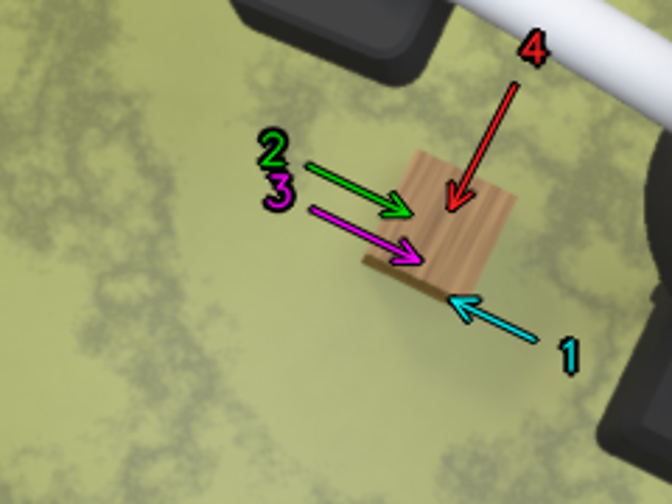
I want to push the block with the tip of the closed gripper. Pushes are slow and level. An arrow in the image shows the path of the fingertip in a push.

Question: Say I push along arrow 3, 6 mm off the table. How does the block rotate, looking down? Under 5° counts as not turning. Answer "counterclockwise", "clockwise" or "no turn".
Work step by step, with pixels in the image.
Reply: The push goes from [312, 209] to [418, 260].
In the image, it goes mostly right.
The center of mass is at [438, 230].
The push's line passes below the center of mass.
Pushing right, below the center of mass, turns it counterclockwise.
Answer: counterclockwise
